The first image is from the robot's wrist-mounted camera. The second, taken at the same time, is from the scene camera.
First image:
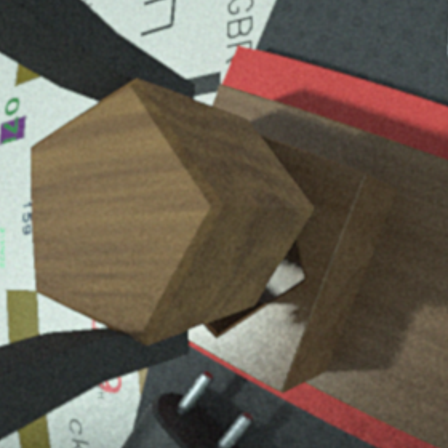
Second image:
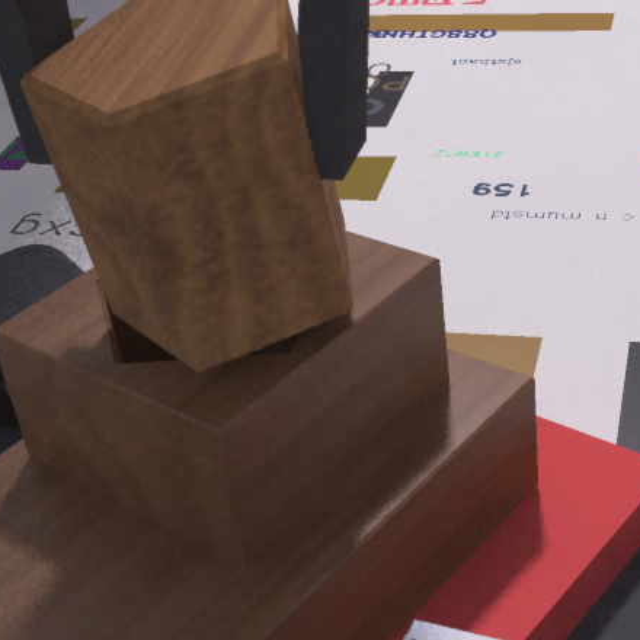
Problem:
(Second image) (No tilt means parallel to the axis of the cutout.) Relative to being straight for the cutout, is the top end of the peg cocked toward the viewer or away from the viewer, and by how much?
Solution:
Toward the viewer, 2°
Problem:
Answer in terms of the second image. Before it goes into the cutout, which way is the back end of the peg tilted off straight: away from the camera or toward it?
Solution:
The back end is tilted 2° toward the camera.
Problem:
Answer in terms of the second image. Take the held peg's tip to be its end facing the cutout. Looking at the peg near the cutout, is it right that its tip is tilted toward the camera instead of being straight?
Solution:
No
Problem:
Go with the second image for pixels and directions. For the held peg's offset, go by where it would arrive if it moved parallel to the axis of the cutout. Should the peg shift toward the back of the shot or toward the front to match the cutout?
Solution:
Toward the back
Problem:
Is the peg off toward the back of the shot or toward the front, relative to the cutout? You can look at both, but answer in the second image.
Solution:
Toward the front
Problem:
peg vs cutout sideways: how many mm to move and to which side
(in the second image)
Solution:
4 mm, left
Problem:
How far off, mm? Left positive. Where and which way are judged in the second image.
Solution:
-4 mm
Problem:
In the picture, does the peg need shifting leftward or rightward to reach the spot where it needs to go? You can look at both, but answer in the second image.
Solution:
It needs shifting leftward.
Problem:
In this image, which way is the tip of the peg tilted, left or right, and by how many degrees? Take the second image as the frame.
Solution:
Right, 6 degrees
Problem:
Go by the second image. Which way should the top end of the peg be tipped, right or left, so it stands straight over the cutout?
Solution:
It should be tipped right.
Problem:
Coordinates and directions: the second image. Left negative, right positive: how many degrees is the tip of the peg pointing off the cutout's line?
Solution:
6°
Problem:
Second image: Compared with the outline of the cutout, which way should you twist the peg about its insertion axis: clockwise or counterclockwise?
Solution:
Twist it clockwise.
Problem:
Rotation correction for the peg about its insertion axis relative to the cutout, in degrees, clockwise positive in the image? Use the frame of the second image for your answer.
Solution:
+23
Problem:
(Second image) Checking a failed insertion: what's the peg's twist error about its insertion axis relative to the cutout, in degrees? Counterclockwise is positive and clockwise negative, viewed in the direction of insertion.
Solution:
23°
